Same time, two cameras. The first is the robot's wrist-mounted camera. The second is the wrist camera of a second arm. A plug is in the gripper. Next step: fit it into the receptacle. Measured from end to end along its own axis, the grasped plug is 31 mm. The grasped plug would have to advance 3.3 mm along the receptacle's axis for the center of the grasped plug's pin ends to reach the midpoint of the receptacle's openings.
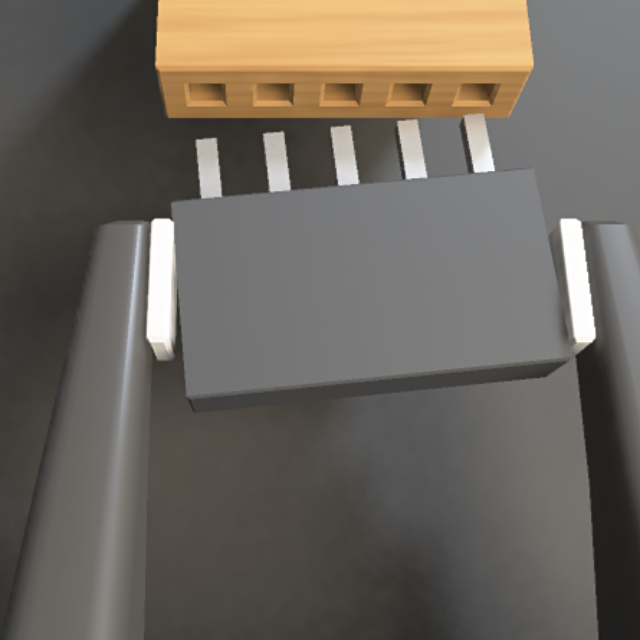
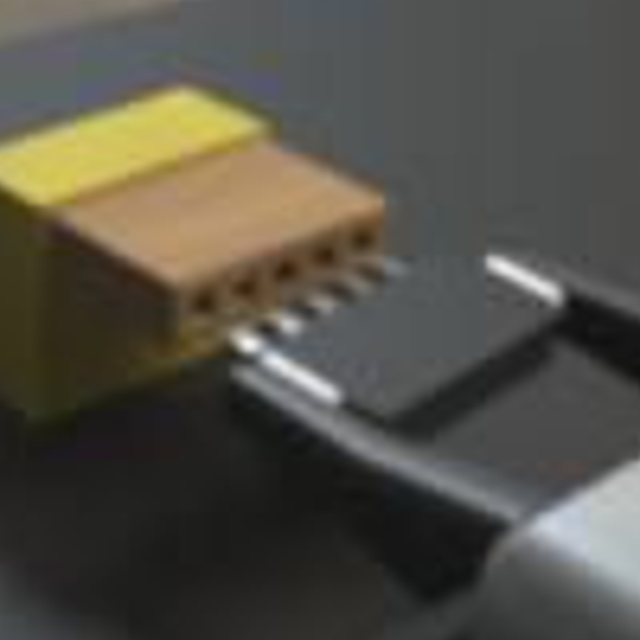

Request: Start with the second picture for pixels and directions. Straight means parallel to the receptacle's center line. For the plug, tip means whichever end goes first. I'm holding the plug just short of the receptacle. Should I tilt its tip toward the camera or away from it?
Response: Away from the camera.
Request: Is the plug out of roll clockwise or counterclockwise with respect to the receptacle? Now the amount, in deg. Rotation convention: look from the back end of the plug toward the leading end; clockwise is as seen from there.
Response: 0°
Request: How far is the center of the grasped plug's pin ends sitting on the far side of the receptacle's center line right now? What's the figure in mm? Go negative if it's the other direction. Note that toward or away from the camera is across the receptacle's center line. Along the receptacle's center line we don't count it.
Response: +1.6
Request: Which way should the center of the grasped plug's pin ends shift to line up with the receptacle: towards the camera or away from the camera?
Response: Towards
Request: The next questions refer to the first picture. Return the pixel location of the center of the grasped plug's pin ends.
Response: (339, 131)
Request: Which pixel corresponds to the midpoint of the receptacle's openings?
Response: (340, 95)
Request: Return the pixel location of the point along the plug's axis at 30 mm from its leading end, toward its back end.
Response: (374, 375)
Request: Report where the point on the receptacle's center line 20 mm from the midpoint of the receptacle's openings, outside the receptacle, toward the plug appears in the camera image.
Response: (346, 251)
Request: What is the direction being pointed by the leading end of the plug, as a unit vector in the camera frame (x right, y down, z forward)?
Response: [-0.10, -0.95, 0.29]
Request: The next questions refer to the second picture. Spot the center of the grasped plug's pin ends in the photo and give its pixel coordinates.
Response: (299, 300)
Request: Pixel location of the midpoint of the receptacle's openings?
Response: (285, 275)
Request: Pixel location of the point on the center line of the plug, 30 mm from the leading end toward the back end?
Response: (464, 385)
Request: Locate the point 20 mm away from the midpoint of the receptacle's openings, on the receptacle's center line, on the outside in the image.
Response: (383, 329)
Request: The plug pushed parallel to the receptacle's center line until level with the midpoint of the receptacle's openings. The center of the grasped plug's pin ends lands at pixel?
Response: (284, 291)
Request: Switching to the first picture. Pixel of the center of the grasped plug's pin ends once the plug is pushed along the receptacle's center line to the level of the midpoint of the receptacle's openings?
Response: (338, 107)
